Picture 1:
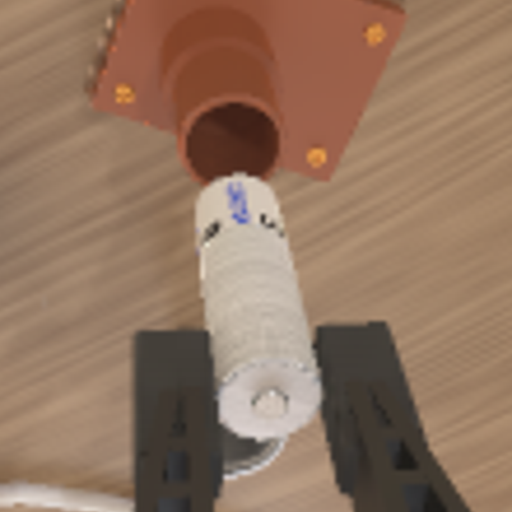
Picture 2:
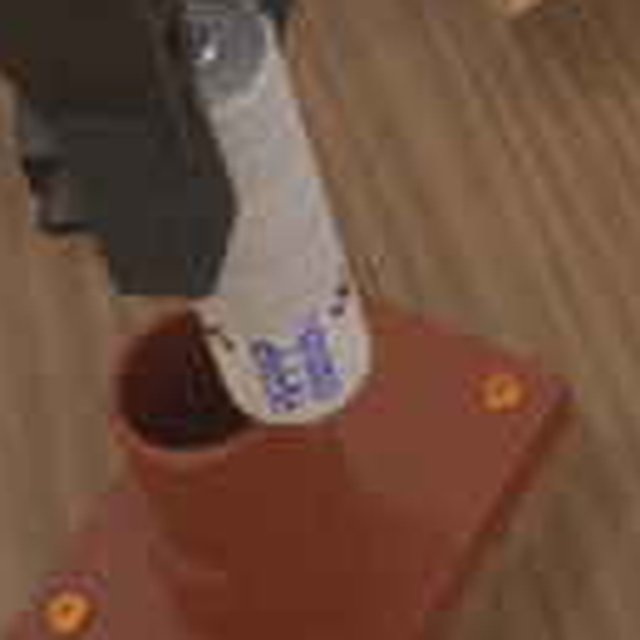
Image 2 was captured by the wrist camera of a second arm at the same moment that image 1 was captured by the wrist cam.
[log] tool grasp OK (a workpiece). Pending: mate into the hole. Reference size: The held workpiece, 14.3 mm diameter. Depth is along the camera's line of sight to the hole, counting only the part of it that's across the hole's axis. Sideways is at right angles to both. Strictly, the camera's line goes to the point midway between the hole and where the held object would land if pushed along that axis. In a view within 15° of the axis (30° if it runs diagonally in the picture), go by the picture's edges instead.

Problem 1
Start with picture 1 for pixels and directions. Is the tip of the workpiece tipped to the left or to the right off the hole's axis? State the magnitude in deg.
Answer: 0 deg
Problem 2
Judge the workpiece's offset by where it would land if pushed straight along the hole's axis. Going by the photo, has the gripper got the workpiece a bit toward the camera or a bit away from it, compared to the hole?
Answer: A bit away from the camera, 10.7 mm.
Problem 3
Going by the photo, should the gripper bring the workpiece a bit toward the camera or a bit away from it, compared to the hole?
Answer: A bit toward the camera, 10.7 mm.
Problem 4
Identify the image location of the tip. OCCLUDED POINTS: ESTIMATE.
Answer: (236, 210)
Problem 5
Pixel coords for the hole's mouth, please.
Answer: (232, 145)
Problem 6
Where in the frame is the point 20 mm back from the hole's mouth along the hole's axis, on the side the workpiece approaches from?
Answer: (244, 205)
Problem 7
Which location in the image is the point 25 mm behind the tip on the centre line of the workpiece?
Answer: (251, 294)
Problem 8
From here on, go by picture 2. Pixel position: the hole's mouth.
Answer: (197, 379)
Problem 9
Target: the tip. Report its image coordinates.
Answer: (298, 361)
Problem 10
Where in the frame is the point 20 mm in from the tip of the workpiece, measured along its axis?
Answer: (258, 248)
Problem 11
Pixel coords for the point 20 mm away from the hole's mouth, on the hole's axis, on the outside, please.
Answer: (152, 268)
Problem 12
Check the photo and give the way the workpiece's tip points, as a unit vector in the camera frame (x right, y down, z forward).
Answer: [0.06, 0.67, 0.74]
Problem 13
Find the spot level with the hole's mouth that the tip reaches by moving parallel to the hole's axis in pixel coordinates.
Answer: (304, 379)
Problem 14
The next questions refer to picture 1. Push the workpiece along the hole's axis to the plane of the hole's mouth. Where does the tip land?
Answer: (234, 200)
